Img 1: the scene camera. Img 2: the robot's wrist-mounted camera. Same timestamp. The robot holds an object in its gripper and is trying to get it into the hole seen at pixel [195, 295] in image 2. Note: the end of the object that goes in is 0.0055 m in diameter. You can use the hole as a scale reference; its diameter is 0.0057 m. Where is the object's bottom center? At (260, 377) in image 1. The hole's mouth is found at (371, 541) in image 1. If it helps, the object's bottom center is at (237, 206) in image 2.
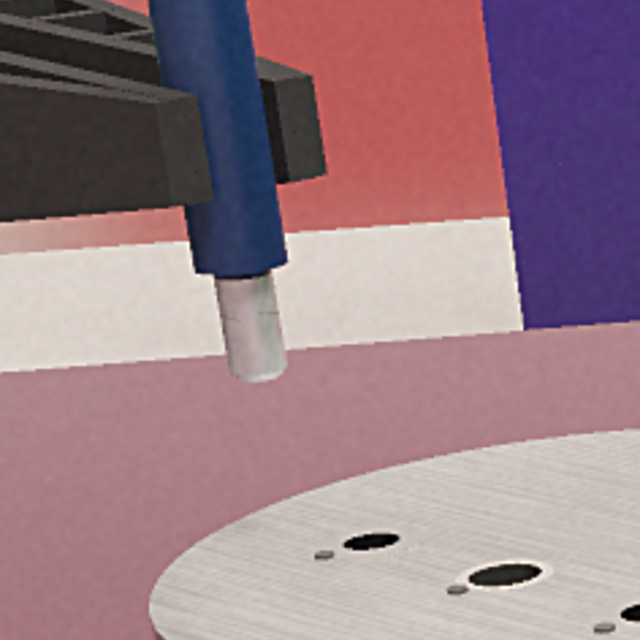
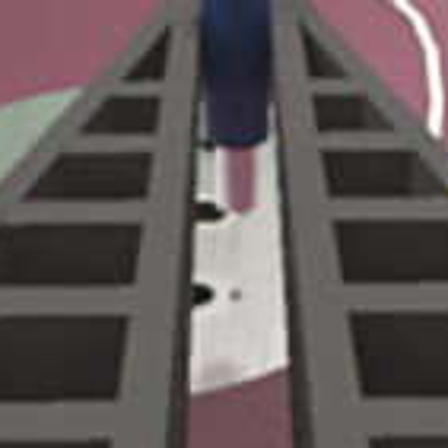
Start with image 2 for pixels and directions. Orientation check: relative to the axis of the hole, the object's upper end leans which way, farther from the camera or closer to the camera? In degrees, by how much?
0°
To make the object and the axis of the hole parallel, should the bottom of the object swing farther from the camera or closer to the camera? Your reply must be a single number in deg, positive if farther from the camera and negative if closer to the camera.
0
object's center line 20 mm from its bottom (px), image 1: (225, 172)
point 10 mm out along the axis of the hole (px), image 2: (193, 235)
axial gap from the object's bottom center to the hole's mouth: 18.0 mm
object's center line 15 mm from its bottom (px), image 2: (236, 105)
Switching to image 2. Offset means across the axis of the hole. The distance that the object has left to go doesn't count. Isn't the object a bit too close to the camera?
Yes
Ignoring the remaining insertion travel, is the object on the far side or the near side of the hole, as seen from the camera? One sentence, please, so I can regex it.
It is on the near side.
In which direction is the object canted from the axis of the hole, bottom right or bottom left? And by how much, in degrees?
0°
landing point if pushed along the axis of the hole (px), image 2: (238, 319)
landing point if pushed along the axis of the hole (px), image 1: (289, 551)
